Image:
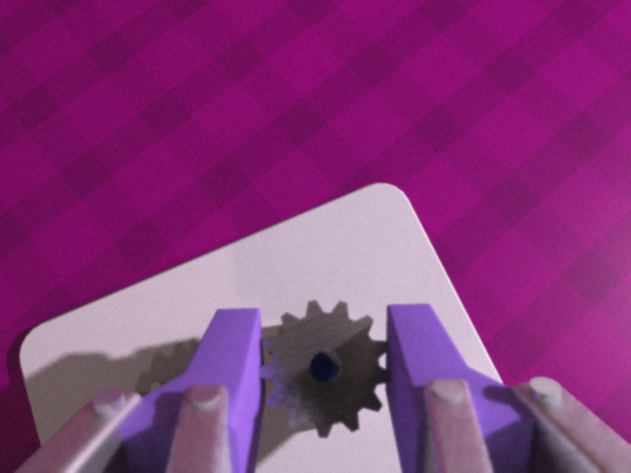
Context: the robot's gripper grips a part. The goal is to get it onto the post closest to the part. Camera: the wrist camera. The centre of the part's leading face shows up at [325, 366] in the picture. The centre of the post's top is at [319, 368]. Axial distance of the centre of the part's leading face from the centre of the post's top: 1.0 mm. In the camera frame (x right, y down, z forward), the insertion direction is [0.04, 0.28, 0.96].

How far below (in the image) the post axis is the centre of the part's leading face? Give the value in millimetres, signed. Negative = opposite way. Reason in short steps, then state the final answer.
Bottom at [325, 366], post at [319, 368]
Gap along the axis ≈ 1.0 mm
Pushed straight on, it lands at [325, 366]
Its miss has a component of 2.1 px toward the top of the picture
Scale that way ≈ 4.5 px/mm
Offset = 2.1 / 4.5 = 0.5 mm
So: -0.5
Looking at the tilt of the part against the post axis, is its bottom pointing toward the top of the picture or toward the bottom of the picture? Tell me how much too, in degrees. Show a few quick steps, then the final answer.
Bottom at [325, 366]
10 mm back along its center line: [325, 366]
If it were straight, that would be at [324, 364]
The difference has a component of 2.7 px toward the bottom of the picture
At about 4.93 px/mm, that's 2.7 / 4.93 = 0.5 mm
Its upper end leans asin(0.5 / 10) = 3° that way, so its bottom points toward the top of the picture
So: Up, 3 deg
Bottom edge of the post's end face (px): [319, 383]
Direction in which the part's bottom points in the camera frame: [0.02, 0.22, 0.97]
